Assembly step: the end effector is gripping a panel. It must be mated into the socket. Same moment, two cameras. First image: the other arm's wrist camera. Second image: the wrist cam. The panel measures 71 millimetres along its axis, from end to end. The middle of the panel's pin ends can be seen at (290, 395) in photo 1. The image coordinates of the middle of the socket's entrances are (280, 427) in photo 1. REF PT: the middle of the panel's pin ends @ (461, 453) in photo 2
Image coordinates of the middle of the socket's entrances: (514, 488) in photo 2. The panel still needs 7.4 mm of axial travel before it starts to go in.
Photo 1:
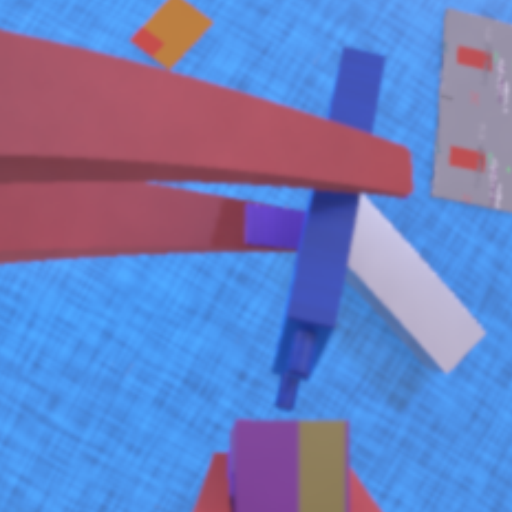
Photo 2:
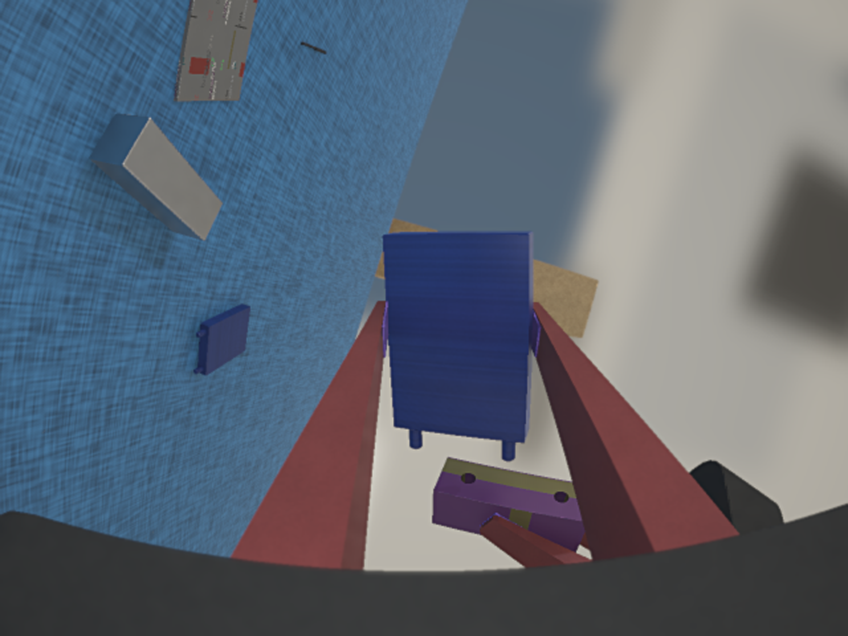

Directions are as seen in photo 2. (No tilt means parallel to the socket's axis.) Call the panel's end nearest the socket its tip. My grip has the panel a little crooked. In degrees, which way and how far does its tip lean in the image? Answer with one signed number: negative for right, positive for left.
-5°
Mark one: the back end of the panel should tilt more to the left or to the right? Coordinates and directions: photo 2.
right
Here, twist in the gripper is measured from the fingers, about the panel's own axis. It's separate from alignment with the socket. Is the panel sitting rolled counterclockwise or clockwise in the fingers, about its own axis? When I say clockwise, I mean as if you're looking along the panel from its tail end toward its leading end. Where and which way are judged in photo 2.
clockwise
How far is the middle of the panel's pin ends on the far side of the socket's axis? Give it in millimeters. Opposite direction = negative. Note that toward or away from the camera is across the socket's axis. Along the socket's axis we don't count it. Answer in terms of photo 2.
6
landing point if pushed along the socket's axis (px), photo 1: (290, 431)
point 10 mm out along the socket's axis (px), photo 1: (280, 371)
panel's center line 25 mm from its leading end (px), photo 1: (313, 282)
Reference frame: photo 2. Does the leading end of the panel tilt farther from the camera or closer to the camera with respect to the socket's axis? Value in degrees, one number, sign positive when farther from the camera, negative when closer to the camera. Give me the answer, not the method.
-14
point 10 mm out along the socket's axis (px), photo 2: (518, 467)
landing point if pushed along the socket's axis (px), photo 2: (459, 468)
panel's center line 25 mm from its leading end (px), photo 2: (460, 383)
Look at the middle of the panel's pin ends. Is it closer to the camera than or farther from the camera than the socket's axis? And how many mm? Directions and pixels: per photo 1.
20 mm farther
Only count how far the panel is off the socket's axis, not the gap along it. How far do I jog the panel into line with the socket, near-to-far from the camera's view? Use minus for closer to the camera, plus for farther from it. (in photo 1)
-20 mm
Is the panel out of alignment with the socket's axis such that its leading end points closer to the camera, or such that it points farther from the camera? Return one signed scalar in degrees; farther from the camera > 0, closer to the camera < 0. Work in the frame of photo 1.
-8
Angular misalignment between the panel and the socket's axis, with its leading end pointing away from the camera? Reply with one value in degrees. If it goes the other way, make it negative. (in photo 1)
-8
